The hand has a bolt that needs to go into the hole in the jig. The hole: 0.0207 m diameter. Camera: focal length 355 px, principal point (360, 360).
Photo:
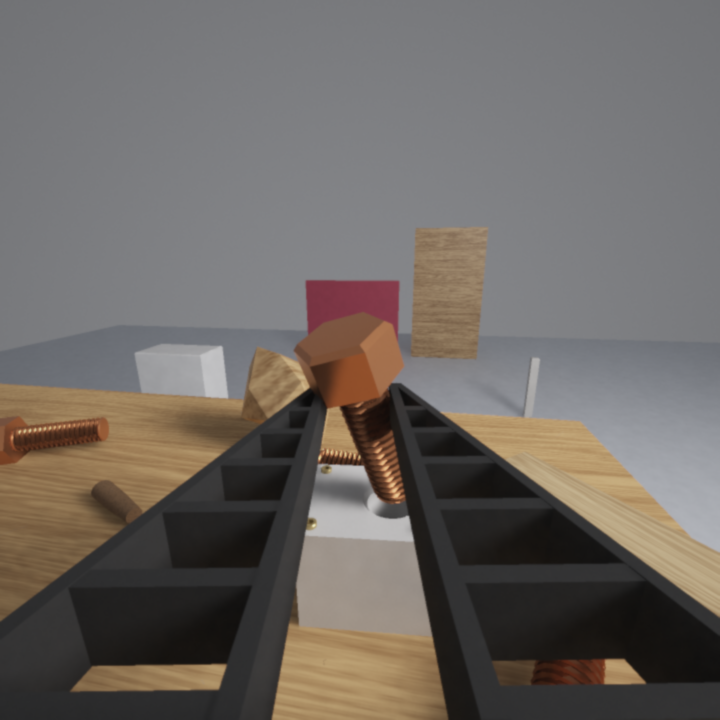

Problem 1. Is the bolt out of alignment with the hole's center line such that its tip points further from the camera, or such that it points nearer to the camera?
further

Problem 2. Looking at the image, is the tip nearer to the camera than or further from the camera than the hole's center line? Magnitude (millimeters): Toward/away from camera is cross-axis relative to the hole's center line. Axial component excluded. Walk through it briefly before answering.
Tip at (395, 486), hole at (390, 499)
Gap along the axis ≈ 6.2 mm
Pushed straight in, it lands at (395, 498)
Its miss has a component of 1.5 px further from the camera
Scale that way ≈ 1.46 px/mm
Offset = 1.5 / 1.46 = 1.0 mm
Answer: further, 1.0 mm

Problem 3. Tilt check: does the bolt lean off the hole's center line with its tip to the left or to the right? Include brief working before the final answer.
Tip at (395, 486)
50 mm back along its center line: (362, 395)
If it were straight, that would be at (398, 378)
The difference has a component of 34.5 px to the left
At about 2.58 px/mm, that's 34.5 / 2.58 = 13.4 mm
Its tail end leans asin(13.4 / 50) = 16° that way, so its tip points to the right
Answer: right

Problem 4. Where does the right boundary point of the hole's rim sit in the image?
(414, 500)

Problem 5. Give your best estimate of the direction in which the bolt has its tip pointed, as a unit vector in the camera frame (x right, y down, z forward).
[0.29, 0.84, 0.45]

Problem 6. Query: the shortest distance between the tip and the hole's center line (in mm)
2.3 mm
